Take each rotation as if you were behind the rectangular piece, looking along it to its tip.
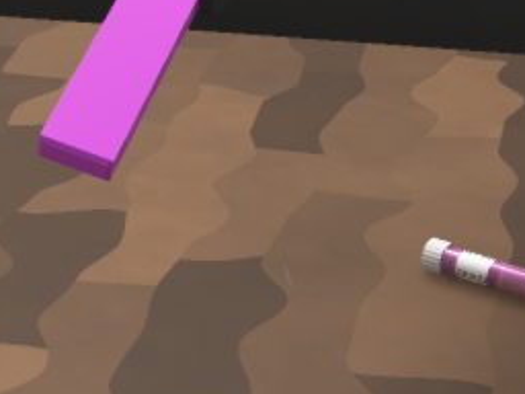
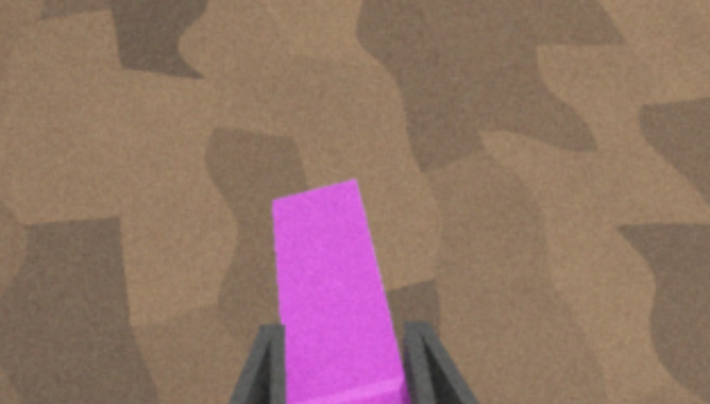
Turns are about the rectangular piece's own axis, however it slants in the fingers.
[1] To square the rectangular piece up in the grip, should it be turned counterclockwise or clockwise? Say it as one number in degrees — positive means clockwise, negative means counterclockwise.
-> 14
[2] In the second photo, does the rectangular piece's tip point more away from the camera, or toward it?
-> away
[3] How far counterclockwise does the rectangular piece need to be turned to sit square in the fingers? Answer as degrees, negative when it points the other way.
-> -14
